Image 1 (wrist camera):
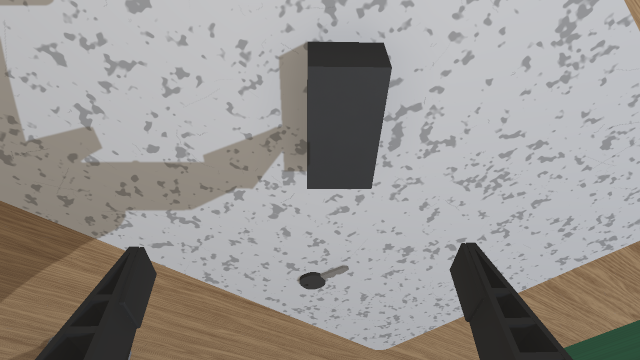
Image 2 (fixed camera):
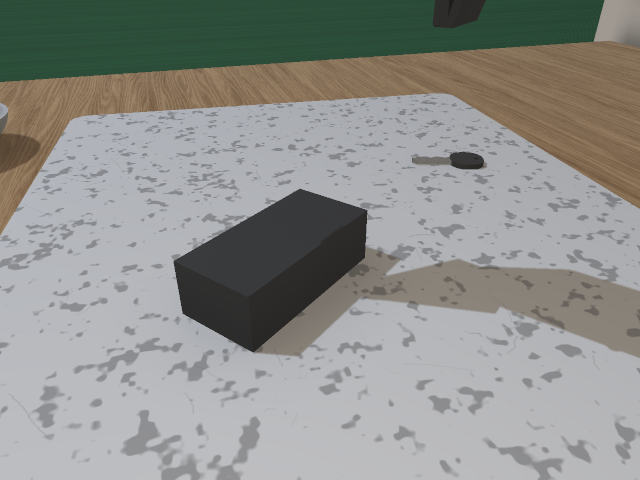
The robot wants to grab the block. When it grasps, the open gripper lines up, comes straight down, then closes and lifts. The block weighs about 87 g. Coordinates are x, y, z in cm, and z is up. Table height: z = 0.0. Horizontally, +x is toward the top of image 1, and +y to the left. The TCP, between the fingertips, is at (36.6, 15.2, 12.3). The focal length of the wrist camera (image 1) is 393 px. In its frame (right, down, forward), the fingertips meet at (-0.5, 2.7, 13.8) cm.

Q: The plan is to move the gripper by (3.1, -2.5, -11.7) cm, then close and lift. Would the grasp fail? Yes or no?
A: Yes

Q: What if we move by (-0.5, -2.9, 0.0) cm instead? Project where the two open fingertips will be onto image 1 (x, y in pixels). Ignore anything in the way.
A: (238, 266) and (531, 262)

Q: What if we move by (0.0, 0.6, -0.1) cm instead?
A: (135, 257) and (438, 253)

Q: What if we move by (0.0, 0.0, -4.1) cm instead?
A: (178, 178) and (428, 176)

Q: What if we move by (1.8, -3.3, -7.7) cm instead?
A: (258, 93) and (487, 93)

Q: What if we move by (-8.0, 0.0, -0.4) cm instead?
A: (201, 348) and (414, 343)

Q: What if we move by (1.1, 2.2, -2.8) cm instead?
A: (105, 181) and (385, 180)

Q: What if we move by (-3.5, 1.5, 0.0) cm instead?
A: (138, 310) and (398, 306)
